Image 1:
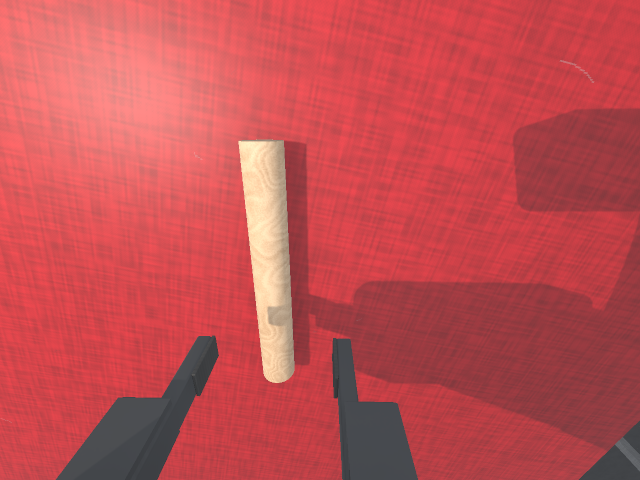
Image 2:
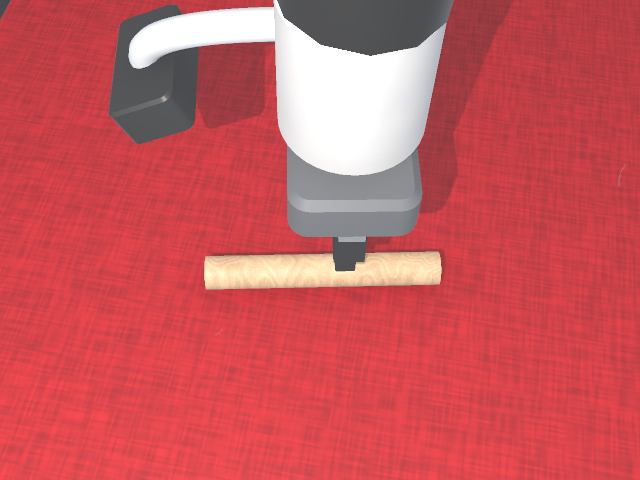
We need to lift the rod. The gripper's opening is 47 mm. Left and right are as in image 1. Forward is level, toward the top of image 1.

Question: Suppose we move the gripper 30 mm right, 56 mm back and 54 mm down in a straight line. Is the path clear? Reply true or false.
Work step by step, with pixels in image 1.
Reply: Path of the gripper's tip: [274, 346] to [337, 350]
Height above the table: 49 mm to -5 mm
After 46 mm, a finger hits the rod at [273, 341].
Answer: false
